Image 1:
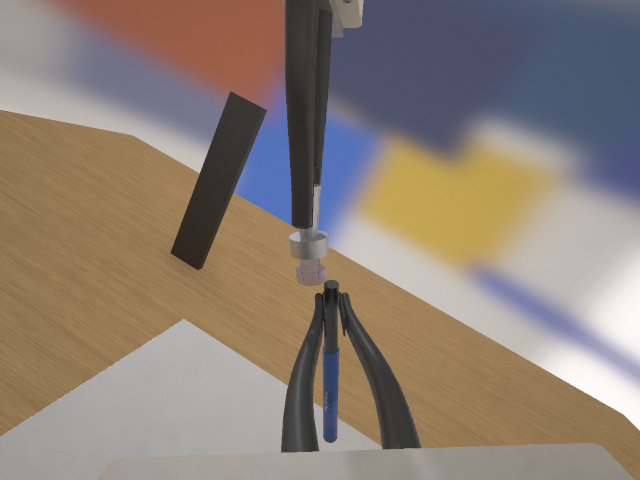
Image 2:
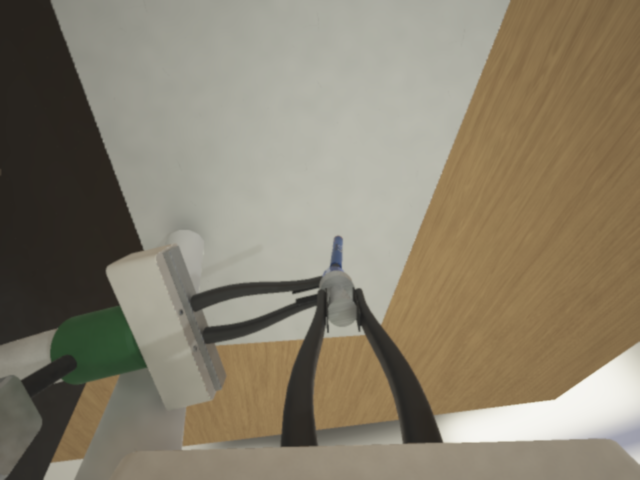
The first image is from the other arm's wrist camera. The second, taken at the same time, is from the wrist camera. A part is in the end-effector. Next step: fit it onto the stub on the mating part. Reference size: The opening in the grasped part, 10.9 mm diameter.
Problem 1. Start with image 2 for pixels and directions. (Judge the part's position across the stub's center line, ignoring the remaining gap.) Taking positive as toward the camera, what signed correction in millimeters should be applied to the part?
-14 mm
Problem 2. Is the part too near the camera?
Yes
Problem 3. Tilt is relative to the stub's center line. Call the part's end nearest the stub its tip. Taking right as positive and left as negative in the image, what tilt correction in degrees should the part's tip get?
6.4°
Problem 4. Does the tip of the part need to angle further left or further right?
Further right
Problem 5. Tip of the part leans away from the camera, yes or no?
Yes
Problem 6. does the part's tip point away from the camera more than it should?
yes
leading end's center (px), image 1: (311, 279)
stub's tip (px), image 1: (331, 284)
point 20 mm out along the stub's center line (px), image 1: (331, 257)
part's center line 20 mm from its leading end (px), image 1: (309, 252)
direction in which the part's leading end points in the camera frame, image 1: [0.04, 0.95, 0.31]
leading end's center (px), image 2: (334, 277)
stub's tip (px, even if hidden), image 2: (333, 292)
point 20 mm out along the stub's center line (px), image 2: (332, 304)
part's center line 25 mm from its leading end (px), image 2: (336, 289)
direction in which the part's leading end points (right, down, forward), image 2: [-0.03, -0.21, 0.98]
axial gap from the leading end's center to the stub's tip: 1 mm
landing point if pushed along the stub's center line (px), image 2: (334, 277)
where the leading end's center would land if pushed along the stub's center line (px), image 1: (311, 281)
